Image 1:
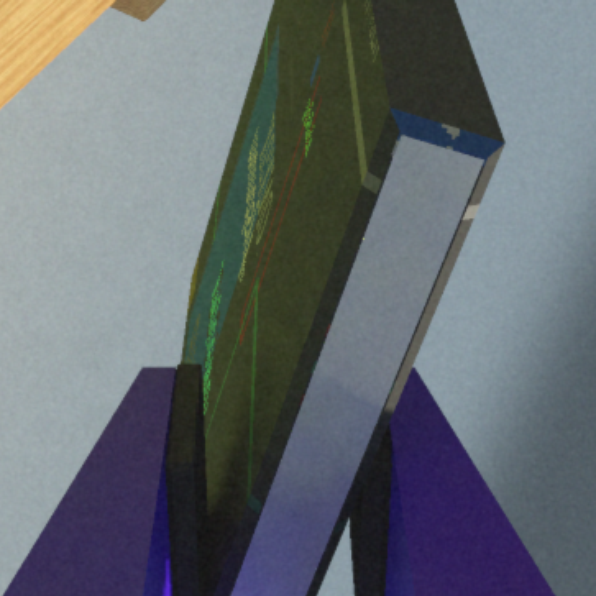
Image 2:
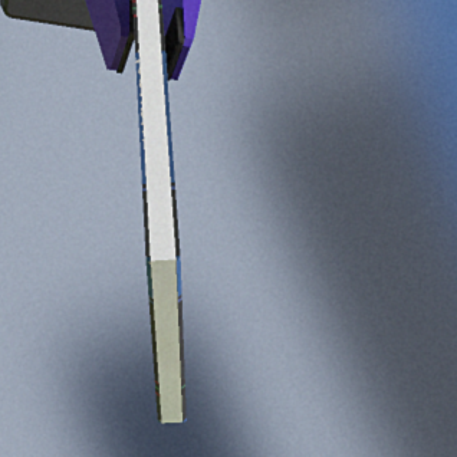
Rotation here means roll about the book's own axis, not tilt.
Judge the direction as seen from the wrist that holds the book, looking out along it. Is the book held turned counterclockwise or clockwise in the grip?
Clockwise
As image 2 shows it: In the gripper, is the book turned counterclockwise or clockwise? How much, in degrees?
17° counterclockwise
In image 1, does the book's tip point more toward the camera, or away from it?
Away
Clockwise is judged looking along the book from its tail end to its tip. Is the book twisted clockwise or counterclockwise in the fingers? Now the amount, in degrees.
17° clockwise
